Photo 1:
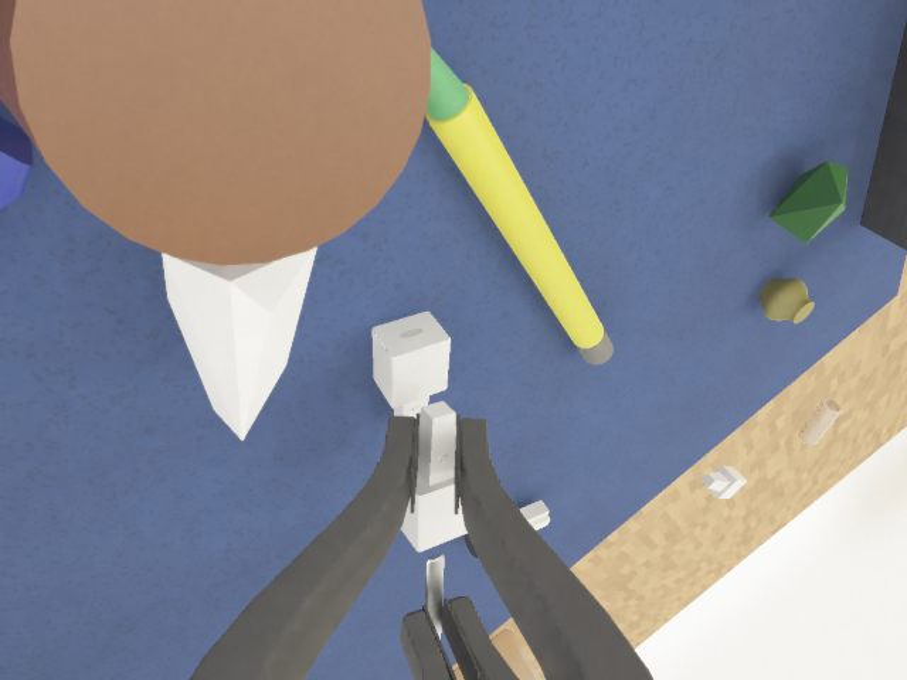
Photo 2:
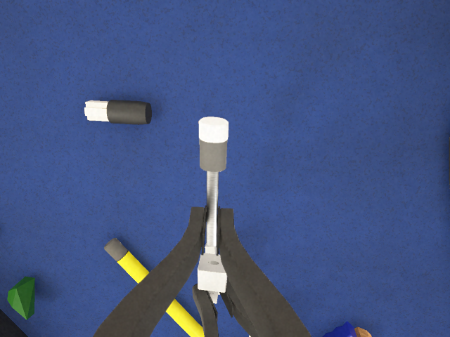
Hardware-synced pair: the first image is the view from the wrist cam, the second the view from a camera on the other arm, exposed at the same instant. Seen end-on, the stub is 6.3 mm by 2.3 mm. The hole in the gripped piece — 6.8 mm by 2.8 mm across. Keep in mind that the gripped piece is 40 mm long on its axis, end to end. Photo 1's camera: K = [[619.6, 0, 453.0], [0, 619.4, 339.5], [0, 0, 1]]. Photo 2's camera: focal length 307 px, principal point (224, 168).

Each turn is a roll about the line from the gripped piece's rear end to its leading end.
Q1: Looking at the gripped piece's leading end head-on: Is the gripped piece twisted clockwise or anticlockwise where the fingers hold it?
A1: Clockwise

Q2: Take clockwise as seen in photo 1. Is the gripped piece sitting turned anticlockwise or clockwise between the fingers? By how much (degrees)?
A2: Anticlockwise, 31.1 degrees

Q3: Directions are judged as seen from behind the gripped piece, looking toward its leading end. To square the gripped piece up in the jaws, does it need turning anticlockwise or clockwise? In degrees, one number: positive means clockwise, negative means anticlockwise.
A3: 31.1
